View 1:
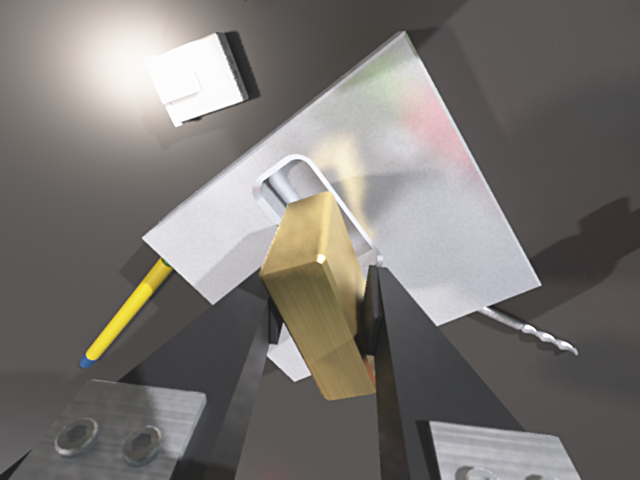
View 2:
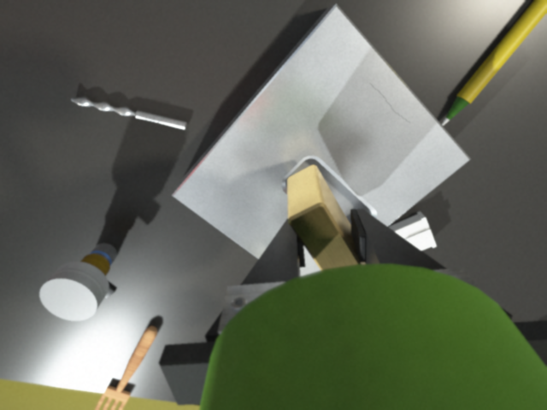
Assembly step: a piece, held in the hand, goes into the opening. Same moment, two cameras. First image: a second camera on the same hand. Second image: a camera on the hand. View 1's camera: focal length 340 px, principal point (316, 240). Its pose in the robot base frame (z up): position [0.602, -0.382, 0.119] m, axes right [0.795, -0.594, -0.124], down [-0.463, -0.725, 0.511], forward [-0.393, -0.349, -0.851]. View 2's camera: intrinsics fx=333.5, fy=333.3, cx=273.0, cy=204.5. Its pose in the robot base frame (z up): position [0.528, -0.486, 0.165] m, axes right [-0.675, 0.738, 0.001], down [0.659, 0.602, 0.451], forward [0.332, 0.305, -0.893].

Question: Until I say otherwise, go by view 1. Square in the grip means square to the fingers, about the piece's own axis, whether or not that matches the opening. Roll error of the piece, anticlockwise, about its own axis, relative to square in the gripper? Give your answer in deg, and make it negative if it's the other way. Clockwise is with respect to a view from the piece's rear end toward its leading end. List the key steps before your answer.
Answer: Across its leading end, its midline runs from (313, 260) to (351, 250)
Square in the fingers, that would run from (311, 253) to (352, 257)
So it's rolled about 24° anticlockwise
=> 24

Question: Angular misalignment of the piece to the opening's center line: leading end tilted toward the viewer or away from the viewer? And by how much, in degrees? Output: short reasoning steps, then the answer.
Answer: If it were straight, the piece would be seen about 34° from end-on
It's seen about 32° from end-on
Its rear end leans 34 - 32 = 2° toward the viewer, so its leading end points away from the viewer
=> Away, 2°

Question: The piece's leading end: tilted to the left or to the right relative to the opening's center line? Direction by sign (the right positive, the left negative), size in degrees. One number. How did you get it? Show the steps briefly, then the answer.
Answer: Leading end at (331, 255)
30 mm back along its center line: (325, 325)
If it were straight, that would be at (320, 327)
The difference has a component of 4.1 px to the right
At about 4.42 px/mm, that's 4.1 / 4.42 = 0.9 mm
Its rear end leans asin(0.9 / 30) = 2° that way, so its leading end points to the left
=> -2

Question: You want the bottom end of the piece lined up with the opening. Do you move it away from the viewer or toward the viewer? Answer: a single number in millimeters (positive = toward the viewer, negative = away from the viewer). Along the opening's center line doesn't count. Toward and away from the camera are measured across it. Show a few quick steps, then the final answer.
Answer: View 1: leading end at (331, 255), opening at (319, 228)
View 2: leading end at (322, 206), opening at (330, 201)
Let g be the gap along the axis, d the offset away from view 1's camera, and s the offset to the right in view 1
s ≈ 5.4 mm
In view 1 it looks 7.1 mm out along the axis: 0.49 g + 0.87 d - 0.04 s = 7.1
In view 2 it looks 1.3 mm out along the axis: 0.47 g - 0.84 d - 0.29 s = 1.3
Solving: g = 10.5 mm, d = 2.5 mm
=> 2.5

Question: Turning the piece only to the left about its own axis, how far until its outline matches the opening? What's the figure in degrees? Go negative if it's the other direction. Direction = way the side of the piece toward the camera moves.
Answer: 16
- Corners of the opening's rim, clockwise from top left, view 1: (252, 189), (299, 154), (382, 264), (336, 287)
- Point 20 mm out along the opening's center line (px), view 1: (311, 263)
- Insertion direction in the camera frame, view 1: [0.12, -0.51, 0.85]
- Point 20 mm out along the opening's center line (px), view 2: (337, 221)
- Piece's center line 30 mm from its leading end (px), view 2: (330, 246)
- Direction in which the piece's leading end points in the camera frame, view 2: [0.03, -0.48, 0.88]
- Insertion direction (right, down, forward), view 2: [0.00, -0.45, 0.89]
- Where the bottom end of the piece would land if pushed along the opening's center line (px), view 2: (319, 196)
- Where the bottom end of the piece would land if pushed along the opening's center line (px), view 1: (334, 238)

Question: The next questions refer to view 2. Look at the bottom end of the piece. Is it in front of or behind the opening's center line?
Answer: In front

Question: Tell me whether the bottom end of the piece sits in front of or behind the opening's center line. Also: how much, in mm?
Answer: In front, 4.0 mm

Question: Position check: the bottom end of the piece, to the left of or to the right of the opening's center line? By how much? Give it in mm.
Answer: Left, 4.4 mm

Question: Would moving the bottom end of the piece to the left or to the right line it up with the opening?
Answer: Right
